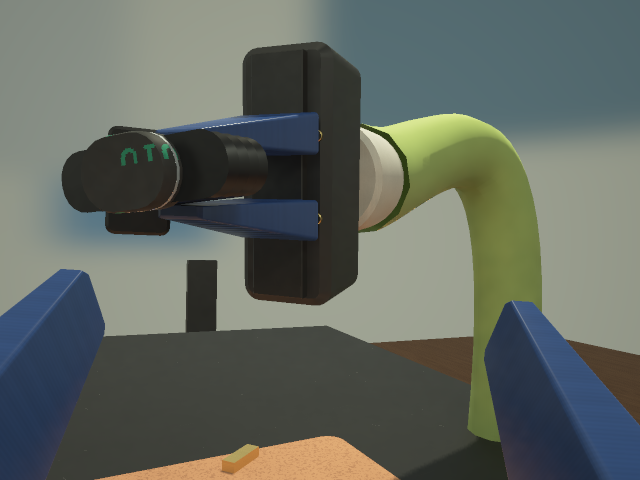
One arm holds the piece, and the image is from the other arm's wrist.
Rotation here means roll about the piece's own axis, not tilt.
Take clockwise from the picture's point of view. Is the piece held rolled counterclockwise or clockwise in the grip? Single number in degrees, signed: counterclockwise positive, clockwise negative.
7

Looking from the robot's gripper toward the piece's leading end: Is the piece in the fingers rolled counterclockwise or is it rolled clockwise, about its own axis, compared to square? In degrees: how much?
Clockwise, 7 deg

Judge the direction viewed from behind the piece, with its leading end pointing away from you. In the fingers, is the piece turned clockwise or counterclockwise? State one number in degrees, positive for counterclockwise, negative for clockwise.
-7
